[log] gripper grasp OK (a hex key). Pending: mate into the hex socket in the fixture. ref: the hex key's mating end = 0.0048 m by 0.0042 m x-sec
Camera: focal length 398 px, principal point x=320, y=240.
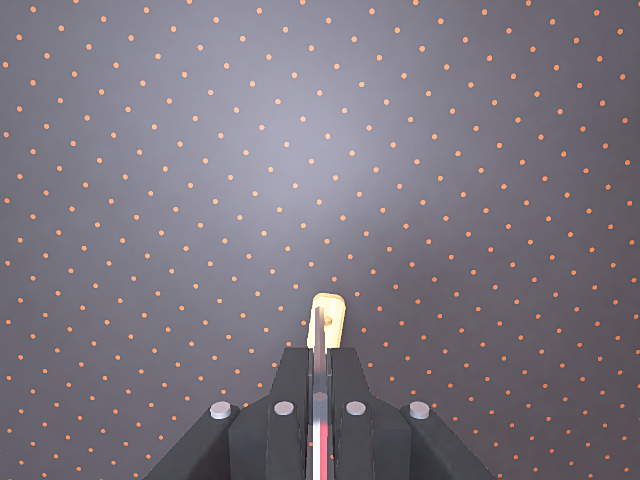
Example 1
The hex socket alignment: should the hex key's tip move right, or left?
Right
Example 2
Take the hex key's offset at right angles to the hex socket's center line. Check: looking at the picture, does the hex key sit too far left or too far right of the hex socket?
Too far left
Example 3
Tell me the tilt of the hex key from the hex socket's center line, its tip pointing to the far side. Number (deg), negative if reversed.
0
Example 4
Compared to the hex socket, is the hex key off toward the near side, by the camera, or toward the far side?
Toward the near side, 7.5 mm.
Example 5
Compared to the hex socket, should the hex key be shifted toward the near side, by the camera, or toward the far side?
Toward the far side, 7.5 mm.
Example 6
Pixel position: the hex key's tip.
x=319, y=310
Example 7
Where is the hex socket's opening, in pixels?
x=327, y=321
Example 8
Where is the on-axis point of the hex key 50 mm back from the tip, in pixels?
x=319, y=359
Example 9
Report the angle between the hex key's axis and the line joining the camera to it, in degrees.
20°
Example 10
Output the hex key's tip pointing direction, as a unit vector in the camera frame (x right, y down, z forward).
[0.00, -0.18, 0.98]
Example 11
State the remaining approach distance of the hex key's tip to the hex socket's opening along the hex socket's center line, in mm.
3.9 mm
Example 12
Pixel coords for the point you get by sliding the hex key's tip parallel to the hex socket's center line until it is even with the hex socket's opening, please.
x=319, y=307
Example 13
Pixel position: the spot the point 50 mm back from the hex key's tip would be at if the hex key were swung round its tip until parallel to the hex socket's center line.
x=319, y=359
